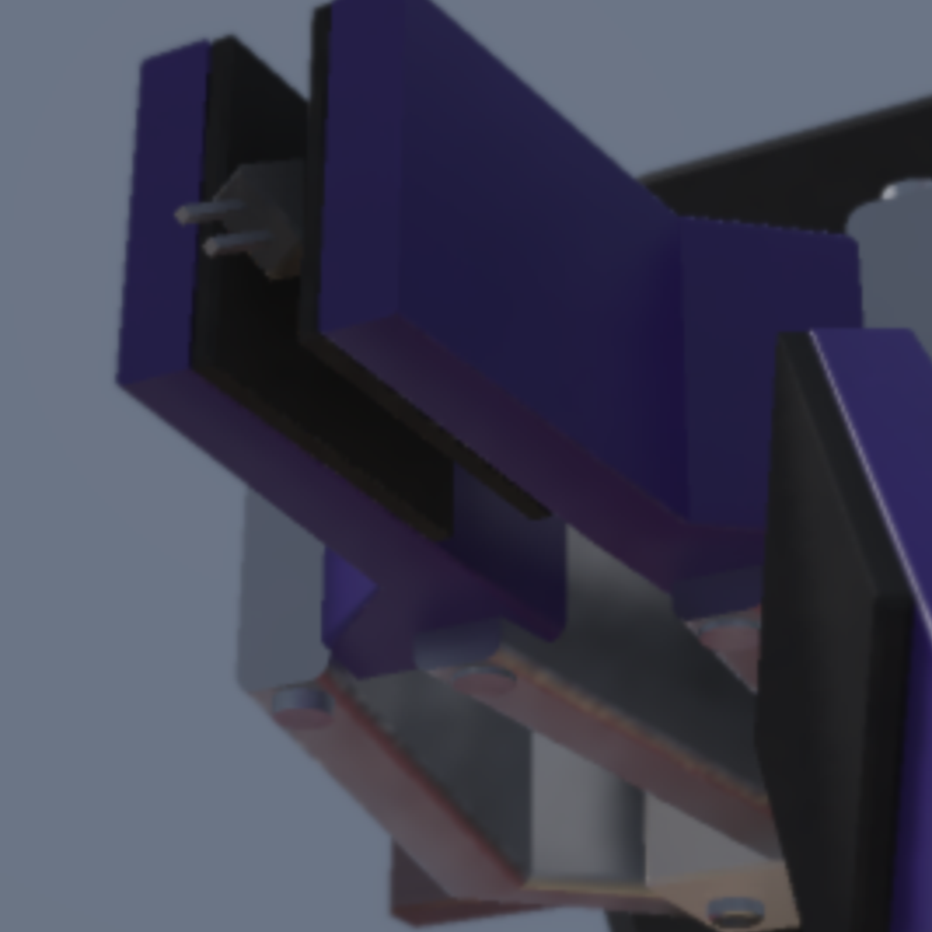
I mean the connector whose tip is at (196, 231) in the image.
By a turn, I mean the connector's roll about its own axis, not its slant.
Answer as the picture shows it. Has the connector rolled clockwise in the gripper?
No
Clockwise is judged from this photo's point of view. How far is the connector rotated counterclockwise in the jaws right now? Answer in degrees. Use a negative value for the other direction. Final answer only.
31
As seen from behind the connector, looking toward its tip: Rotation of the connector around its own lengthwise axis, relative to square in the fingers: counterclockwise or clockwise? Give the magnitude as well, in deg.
31° clockwise
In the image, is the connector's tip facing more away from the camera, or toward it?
Toward
